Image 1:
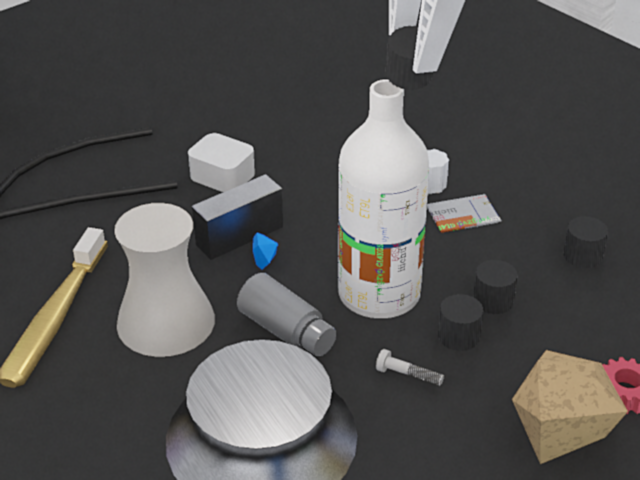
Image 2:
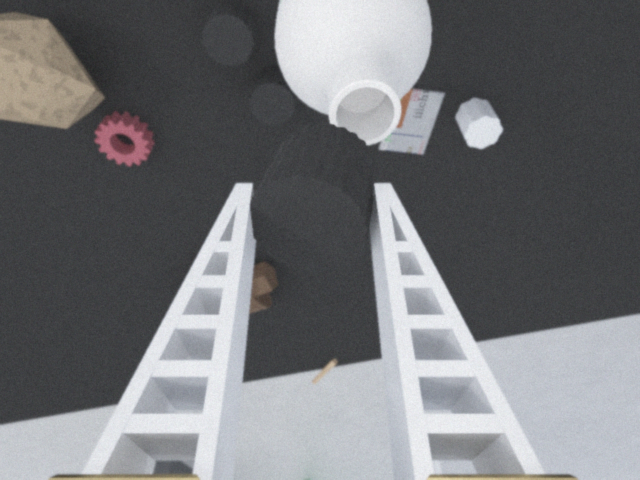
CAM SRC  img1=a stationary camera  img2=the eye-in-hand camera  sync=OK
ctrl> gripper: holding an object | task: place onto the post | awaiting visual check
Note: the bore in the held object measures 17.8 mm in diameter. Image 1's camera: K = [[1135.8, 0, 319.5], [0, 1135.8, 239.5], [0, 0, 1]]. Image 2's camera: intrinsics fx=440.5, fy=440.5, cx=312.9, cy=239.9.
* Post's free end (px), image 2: [365, 115]
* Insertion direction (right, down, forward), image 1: [0.01, 0.77, 0.64]
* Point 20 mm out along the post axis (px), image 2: [373, 165]
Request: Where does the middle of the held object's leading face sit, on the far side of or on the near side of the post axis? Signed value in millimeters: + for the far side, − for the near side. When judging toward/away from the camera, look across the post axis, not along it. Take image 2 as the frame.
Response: +6
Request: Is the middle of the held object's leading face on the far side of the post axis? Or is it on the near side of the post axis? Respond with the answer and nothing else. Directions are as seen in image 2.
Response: Far side
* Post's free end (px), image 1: [386, 88]
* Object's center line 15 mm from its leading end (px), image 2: [312, 211]
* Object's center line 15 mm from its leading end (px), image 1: [411, 50]
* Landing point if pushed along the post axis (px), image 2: [325, 142]
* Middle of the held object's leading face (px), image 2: [326, 171]
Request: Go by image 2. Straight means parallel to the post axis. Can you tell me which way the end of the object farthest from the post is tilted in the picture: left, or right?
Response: Left
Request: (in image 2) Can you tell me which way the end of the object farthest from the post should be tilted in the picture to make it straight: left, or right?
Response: Right
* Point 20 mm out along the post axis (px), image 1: [388, 52]
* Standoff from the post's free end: 12 mm
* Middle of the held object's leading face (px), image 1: [408, 73]
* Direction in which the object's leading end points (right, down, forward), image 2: [0.21, -0.64, 0.74]
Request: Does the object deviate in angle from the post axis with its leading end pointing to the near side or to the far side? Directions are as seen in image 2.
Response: Far side
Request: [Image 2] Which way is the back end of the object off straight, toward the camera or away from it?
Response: Toward the camera, by 5.3°.
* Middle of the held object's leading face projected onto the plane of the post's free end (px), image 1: [407, 94]
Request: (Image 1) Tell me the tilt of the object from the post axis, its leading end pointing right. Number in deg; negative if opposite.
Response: -2.2
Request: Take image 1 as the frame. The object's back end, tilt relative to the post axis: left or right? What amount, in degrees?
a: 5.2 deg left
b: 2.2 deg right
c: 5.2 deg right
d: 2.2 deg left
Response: b
